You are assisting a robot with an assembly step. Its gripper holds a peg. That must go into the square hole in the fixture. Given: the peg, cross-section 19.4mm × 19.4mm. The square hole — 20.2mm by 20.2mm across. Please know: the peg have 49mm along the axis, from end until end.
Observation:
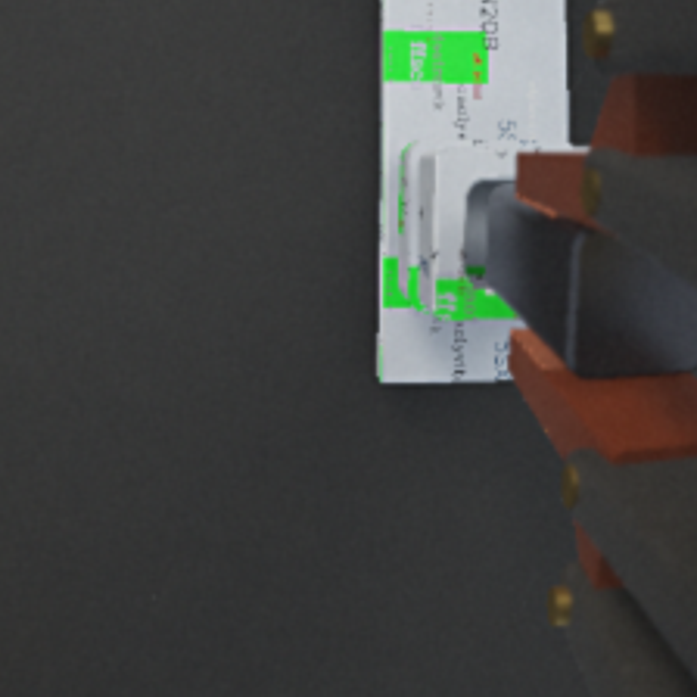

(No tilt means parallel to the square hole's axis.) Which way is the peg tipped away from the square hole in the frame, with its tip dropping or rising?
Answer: rising
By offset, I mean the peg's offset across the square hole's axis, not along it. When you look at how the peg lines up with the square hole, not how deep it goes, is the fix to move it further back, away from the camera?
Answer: No
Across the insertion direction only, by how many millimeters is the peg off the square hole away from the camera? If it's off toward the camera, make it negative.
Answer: +1.0 mm
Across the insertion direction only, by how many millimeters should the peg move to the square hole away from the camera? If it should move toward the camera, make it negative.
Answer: -1.0 mm
